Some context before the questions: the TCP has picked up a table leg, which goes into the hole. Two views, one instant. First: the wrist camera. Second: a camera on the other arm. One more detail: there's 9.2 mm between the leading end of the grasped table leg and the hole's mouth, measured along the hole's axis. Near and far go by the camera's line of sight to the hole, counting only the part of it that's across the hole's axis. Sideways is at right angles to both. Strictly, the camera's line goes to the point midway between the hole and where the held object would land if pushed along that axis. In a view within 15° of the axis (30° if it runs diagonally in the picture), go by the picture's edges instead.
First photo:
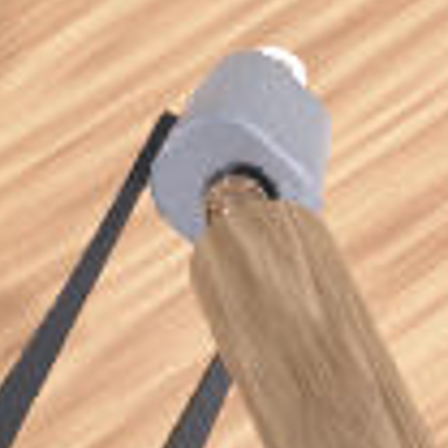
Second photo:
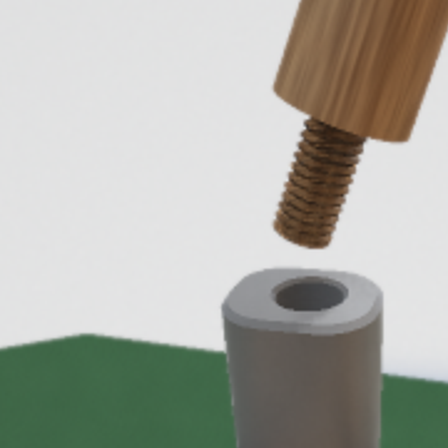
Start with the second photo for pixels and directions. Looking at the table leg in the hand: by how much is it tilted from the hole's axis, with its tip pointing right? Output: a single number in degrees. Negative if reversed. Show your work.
Tip at (300, 235)
30 mm back along its center line: (367, 36)
If it were straight, that would be at (291, 23)
The difference has a component of 75.7 px right
At about 7.33 px/mm, that's 75.7 / 7.33 = 10.3 mm
Its back end leans asin(10.3 / 30) = 20° that way, so its tip points left
Answer: -20
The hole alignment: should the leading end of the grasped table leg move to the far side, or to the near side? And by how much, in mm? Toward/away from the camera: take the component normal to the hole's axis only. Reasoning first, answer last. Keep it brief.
The second photo: tip at (300, 235), hole at (309, 293)
The first photo: tip at (234, 205), hole at (241, 200)
Let g be the gap along the axis, d the offset away from the second photo's camera, and s the offset to the right in the second photo
s ≈ -1.0 mm
In the second photo it looks 9.1 mm out along the axis: 0.9 g + 0.44 d = 9.1
In the first photo it looks 0.9 mm out along the axis: 0.31 g - 0.94 d + 0.14 s = 0.9
Solving: g = 9.2 mm, d = 1.9 mm
Answer: Near side, 1.9 mm
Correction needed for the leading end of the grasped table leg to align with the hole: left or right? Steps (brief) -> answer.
Tip at (300, 235), hole at (309, 293)
Gap along the axis ≈ 9.2 mm
Pushed straight in, it lands at (303, 288)
Its miss has a component of 6.4 px left
Scale that way ≈ 6.05 px/mm
Offset = 6.4 / 6.05 = 1.1 mm
Answer: Right
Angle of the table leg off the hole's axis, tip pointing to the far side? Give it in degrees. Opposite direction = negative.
0
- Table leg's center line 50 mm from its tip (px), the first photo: (322, 389)
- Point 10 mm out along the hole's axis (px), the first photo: (234, 220)
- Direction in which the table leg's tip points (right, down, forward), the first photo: [-0.33, -0.60, 0.73]
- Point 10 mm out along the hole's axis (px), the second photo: (307, 235)
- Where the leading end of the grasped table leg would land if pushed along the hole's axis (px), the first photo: (240, 187)
